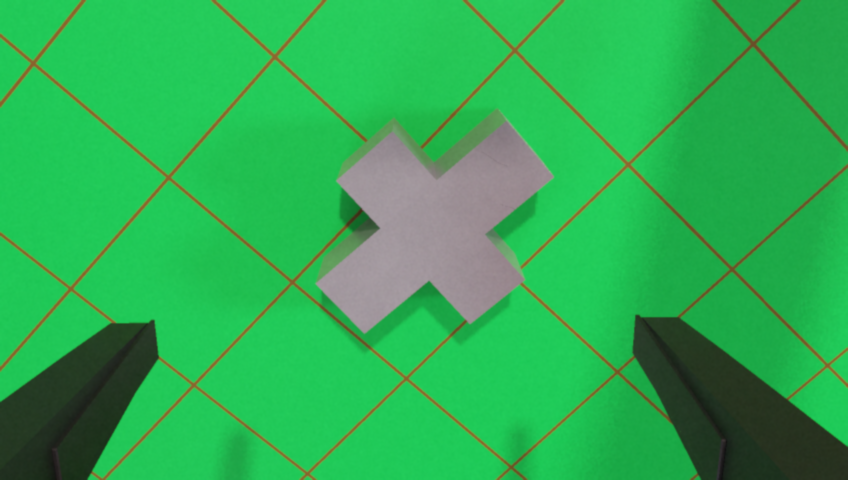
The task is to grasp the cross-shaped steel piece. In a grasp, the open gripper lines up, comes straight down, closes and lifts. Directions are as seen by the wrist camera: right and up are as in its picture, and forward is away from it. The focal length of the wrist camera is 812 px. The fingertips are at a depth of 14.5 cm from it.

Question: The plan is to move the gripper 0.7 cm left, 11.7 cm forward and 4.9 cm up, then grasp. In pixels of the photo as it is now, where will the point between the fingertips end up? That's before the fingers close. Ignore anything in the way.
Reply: (387, 142)

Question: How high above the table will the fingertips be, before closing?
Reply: -0.7 cm

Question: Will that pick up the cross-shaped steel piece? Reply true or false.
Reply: false

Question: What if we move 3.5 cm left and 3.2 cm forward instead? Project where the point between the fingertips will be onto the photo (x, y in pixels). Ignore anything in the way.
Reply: (242, 318)

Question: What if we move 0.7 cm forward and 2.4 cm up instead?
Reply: (397, 201)

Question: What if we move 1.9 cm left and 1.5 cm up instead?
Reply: (287, 251)

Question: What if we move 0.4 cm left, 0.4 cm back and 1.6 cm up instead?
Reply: (371, 248)

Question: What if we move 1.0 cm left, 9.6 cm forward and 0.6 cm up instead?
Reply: (374, 277)

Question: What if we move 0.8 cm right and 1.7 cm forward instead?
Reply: (439, 325)
